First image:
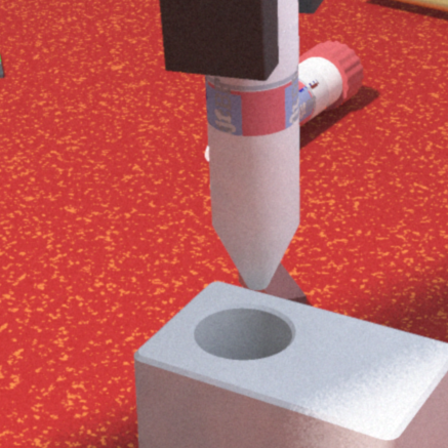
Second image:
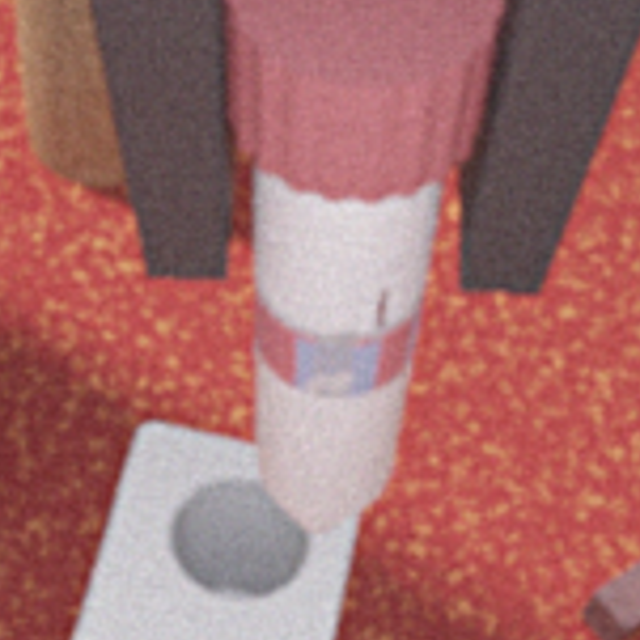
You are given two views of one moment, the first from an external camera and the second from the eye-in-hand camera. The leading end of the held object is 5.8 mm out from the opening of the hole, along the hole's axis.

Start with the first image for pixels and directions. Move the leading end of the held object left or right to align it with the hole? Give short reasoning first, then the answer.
Lower end at [257, 284], hole at [242, 330]
Gap along the axis ≈ 5.8 mm
Pushed straight in, it lands at [257, 304]
Its miss has a component of 15.2 px right
Scale that way ≈ 4.16 px/mm
Offset = 15.2 / 4.16 = 3.7 mm
Answer: Left
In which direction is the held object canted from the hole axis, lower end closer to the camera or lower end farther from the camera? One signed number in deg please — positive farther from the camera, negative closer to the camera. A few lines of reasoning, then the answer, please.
If it were straight, the held object would be seen about 59° from end-on
It's seen about 55° from end-on
Its rear end leans 59 - 55 = 4° closer to the camera, so its lower end points farther from the camera
Answer: 4
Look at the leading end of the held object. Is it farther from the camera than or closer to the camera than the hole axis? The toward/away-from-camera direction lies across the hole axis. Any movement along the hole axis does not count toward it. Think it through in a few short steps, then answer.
The first image: lower end at [257, 284], hole at [242, 330]
The second image: lower end at [319, 521], hole at [240, 534]
Let g be the gap along the axis, d the offset away from the first image's camera, and s the offset to the right in the first image
s ≈ 3.7 mm
In the first image it looks 11.4 mm out along the axis: 0.84 g + 0.54 d = 11.4
In the second image it looks 12.5 mm across the axis (right is positive): 0.93 d + 0.36 s = 12.5
Solving: g = 5.9 mm, d = 12.0 mm
Answer: Farther
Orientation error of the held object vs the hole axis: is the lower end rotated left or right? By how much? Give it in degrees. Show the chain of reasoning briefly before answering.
Lower end at [257, 284]
50 mm back along its center line: [252, 102]
If it were straight, that would be at [256, 95]
The difference has a component of 4.1 px left
At about 4.46 px/mm, that's 4.1 / 4.46 = 0.9 mm
Its rear end leans asin(0.9 / 50) = 1° that way, so its lower end points right
Answer: 1 degree right
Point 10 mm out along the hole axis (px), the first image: [242, 295]
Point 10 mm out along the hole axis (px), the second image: [244, 502]
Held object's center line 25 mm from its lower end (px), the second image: [326, 431]
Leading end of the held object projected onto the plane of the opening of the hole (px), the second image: [314, 538]
